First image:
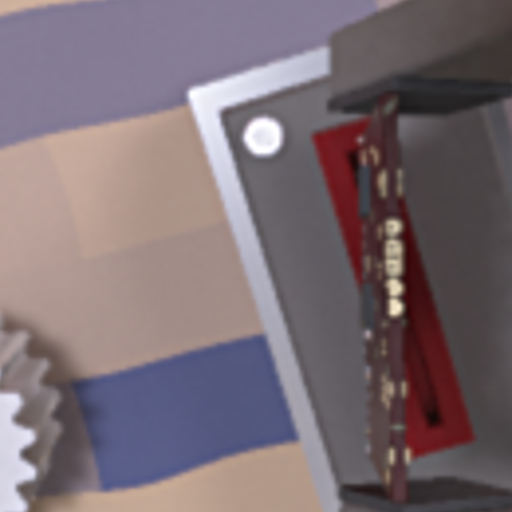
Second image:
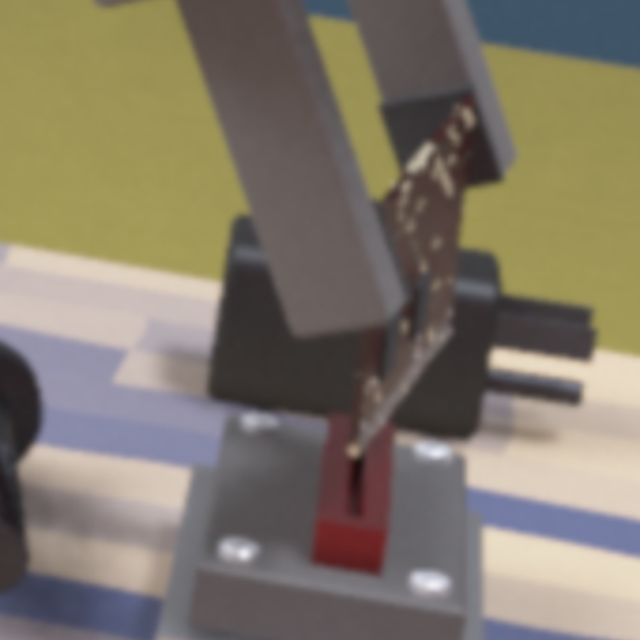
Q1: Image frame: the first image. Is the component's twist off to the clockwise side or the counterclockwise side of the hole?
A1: clockwise
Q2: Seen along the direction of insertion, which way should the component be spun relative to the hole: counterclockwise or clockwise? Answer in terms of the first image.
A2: It should be spun counterclockwise.
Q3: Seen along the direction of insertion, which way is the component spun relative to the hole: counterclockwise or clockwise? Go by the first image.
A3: It's spun clockwise.
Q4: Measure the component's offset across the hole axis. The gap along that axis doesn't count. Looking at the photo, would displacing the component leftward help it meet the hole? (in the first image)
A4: No
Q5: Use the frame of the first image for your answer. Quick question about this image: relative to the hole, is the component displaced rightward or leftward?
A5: It's displaced leftward.
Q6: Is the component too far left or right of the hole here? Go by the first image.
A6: left
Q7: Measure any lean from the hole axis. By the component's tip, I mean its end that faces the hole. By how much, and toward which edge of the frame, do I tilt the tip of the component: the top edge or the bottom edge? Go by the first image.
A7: 11.7° toward the top edge
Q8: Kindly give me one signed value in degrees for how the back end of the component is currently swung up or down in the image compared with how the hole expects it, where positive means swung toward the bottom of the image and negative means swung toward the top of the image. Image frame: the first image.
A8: -11.7°
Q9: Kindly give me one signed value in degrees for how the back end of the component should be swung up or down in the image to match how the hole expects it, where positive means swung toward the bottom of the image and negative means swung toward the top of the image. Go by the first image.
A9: +11.7°
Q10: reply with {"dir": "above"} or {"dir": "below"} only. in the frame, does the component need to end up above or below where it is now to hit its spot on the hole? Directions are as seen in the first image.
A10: {"dir": "below"}
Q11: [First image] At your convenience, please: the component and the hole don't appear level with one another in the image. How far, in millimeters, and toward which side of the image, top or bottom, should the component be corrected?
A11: Toward the bottom, 1.8 mm
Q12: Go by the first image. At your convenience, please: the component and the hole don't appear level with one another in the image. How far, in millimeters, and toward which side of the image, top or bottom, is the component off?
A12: Toward the top, 1.8 mm
